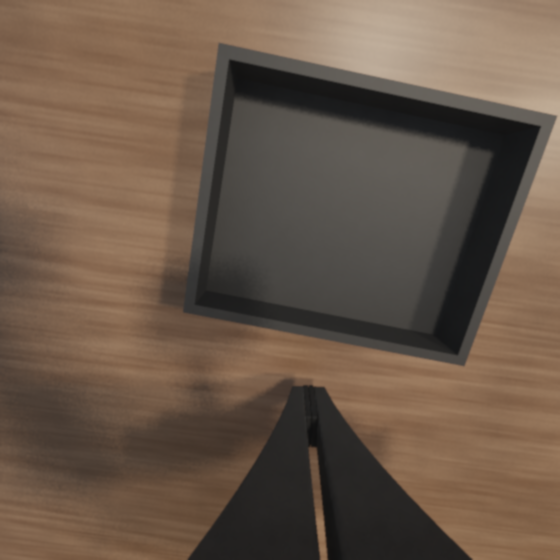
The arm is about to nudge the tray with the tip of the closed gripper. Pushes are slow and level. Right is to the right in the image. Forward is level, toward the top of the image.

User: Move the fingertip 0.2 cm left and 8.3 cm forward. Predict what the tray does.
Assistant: It slides, and turns clockwise by about 15° (seen from above).

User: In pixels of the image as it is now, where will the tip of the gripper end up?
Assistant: (307, 200)

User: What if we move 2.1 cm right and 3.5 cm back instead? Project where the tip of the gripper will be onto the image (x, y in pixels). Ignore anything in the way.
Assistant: (351, 465)

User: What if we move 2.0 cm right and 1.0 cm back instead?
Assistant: (353, 418)
